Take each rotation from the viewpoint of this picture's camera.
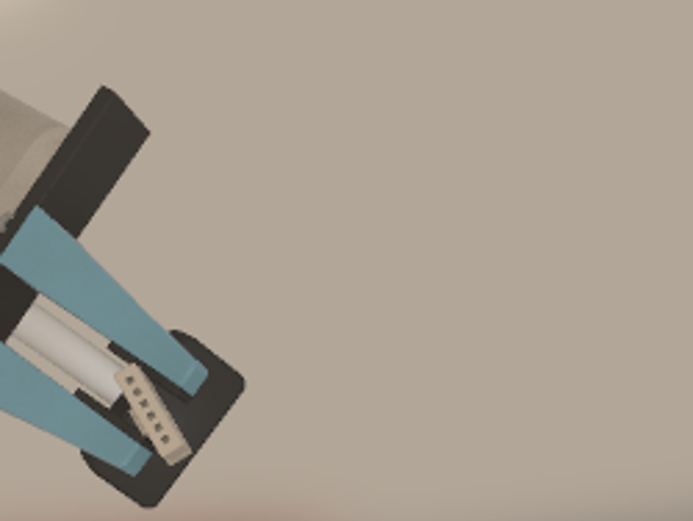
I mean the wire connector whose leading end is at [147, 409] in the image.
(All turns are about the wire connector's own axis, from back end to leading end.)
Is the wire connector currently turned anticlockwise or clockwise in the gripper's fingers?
clockwise
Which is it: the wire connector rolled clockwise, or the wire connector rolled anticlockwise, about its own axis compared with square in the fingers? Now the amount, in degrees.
clockwise, 23°
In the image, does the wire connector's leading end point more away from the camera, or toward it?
toward
